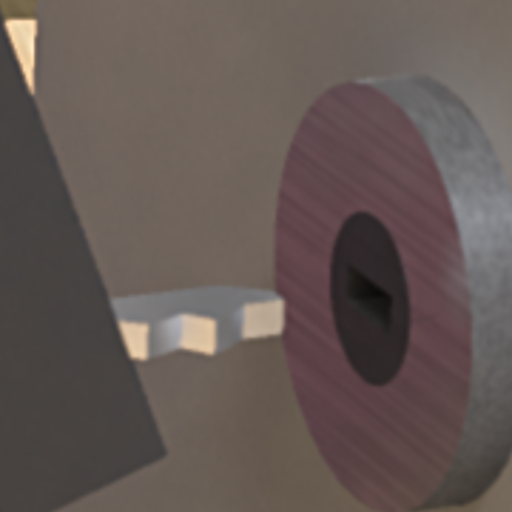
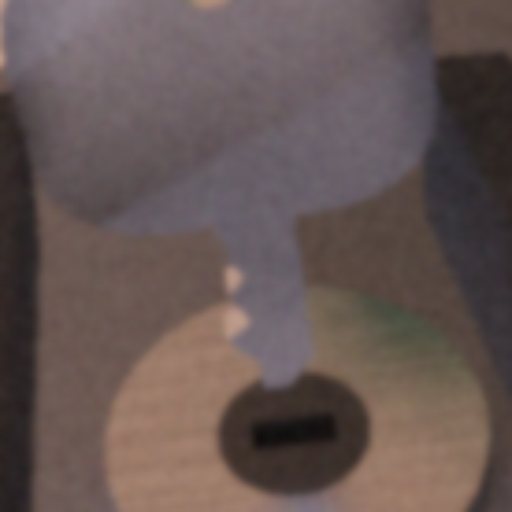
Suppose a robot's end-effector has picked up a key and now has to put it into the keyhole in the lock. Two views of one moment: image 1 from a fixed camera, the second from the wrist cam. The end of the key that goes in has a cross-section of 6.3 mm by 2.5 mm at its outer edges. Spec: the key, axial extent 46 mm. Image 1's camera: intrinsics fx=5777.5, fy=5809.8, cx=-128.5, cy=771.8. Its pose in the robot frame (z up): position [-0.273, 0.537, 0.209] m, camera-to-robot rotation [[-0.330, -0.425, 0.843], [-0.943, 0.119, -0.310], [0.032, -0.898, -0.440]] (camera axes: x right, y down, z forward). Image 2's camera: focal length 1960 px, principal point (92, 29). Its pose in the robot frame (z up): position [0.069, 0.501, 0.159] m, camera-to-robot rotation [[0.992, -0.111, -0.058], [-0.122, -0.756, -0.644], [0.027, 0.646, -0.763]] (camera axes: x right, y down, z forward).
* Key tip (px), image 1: (276, 312)
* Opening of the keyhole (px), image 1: (369, 299)
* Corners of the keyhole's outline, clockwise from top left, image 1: (349, 263), (393, 296), (390, 334), (347, 301)
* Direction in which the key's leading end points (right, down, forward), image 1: [0.93, -0.14, 0.35]
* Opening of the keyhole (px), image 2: (293, 431)
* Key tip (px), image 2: (275, 374)
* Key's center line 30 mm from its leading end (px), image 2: (225, 89)
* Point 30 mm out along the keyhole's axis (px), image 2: (245, 167)
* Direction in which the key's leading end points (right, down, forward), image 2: [0.17, 0.75, 0.64]
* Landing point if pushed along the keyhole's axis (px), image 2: (286, 434)
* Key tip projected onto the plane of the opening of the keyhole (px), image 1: (373, 299)
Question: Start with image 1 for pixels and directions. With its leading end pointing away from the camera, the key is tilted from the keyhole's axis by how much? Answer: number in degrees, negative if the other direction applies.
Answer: -1
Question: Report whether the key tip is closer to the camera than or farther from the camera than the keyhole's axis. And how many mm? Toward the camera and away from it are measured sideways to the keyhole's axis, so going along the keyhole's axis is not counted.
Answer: Closer, 0.6 mm
